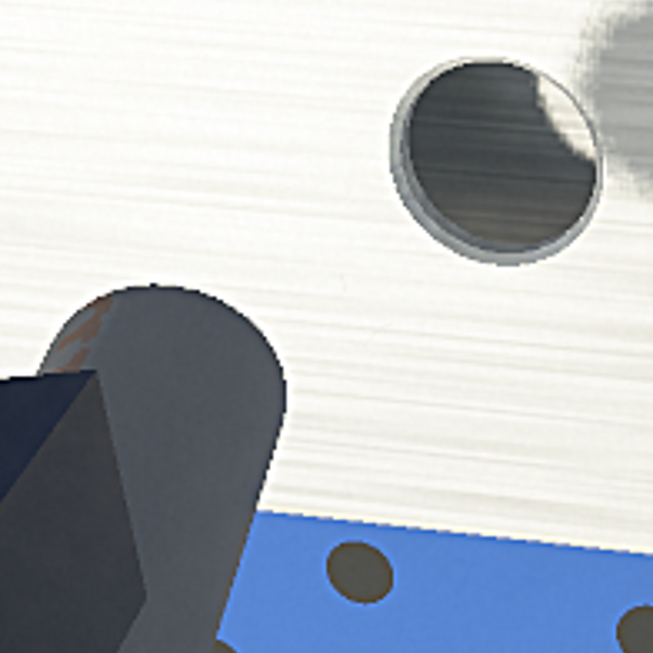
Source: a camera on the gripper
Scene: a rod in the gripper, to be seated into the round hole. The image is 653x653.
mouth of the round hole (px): (494, 162)
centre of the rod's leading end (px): (166, 390)
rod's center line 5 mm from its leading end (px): (149, 430)
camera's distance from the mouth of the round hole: 19.0 cm

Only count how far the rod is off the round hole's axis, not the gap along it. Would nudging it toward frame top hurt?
No

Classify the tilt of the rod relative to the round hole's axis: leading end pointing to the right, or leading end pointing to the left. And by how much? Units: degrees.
left, 14°

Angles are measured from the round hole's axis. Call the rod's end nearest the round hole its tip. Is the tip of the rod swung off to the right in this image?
No.

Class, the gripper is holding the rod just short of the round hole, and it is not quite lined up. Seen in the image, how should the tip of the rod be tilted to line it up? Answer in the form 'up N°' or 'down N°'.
down 4°
